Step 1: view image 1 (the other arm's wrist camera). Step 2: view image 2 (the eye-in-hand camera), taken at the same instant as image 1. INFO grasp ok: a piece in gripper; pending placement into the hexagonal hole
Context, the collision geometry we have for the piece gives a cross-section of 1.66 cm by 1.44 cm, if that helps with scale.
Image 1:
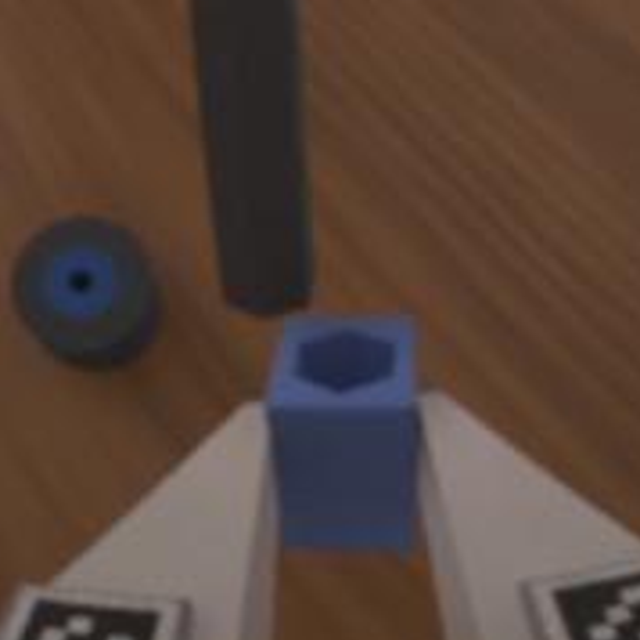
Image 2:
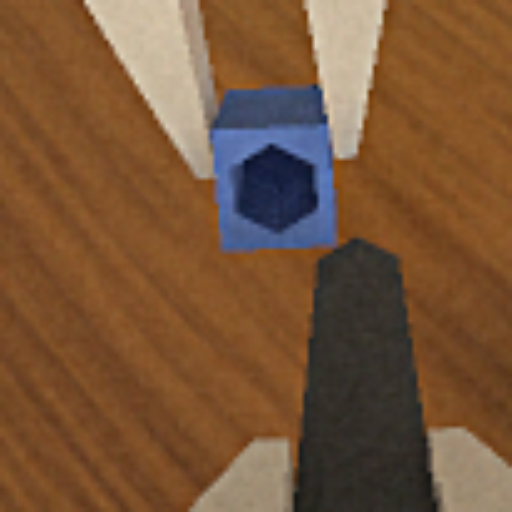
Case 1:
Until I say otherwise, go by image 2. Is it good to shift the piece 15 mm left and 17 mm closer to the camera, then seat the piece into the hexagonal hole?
No. Tilt the piece's rear end 5° farther from the camera, pivoting on its tip. Then make that move, and guide it straight in.
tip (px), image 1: (270, 293)
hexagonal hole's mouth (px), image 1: (344, 359)
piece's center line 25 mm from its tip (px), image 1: (257, 163)
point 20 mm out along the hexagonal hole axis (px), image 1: (336, 243)
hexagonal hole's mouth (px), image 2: (274, 189)
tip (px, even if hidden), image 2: (358, 279)
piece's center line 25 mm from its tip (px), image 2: (360, 327)
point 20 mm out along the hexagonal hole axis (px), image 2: (269, 228)
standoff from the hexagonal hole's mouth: 1 mm
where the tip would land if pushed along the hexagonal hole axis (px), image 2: (358, 277)
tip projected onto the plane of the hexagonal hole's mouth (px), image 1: (270, 297)
